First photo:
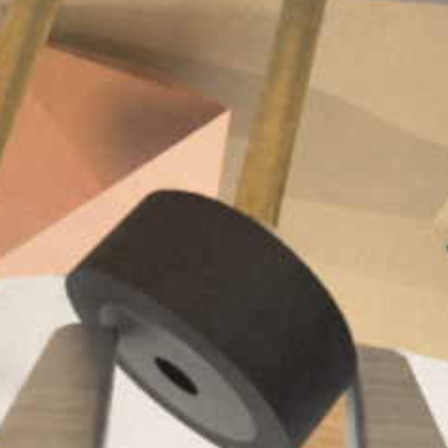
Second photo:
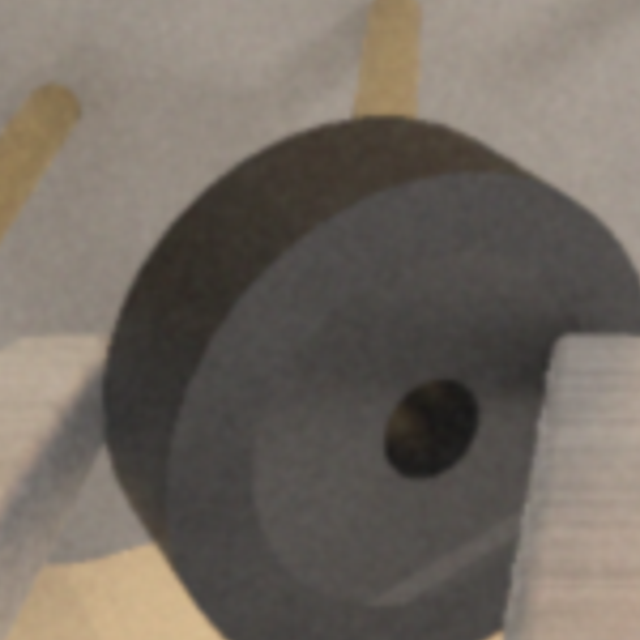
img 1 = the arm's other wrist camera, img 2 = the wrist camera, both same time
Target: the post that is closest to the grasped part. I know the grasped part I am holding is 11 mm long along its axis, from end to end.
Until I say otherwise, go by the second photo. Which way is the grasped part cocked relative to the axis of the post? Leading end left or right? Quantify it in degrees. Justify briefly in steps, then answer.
Leading end at (343, 345)
10 mm back along its center line: (421, 418)
If it were straight, that would be at (333, 432)
The difference has a component of 86.1 px right
At about 19.93 px/mm, that's 86.1 / 19.93 = 4.3 mm
Its back end leans asin(4.3 / 10) = 25° that way, so its leading end points left
=> Left, 25°
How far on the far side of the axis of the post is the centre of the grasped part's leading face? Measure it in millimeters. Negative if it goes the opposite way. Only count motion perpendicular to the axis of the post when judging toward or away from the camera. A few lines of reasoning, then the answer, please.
The second photo: leading end at (343, 345), post at (369, 273)
The first photo: leading end at (248, 293), post at (252, 228)
Let g be the gap along the axis, d the offset away from the second photo's camera, and s the offset to the right in the second photo
s ≈ -1.0 mm
In the second photo it looks 4.0 mm out along the axis: 0.39 g + 0.92 d + 0.01 s = 4.0
In the first photo it looks 6.2 mm out along the axis: 0.86 g - 0.5 d - 0.07 s = 6.2
Solving: g = 7.8 mm, d = 1.1 mm
=> +1.1
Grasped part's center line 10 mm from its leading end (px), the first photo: (185, 366)
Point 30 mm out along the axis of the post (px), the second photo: (342, 549)
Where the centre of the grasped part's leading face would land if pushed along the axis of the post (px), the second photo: (350, 288)
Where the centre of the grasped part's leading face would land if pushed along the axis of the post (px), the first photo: (263, 227)
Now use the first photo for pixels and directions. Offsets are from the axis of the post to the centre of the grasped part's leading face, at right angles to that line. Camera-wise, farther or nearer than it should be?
Nearer
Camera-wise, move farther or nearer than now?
Farther
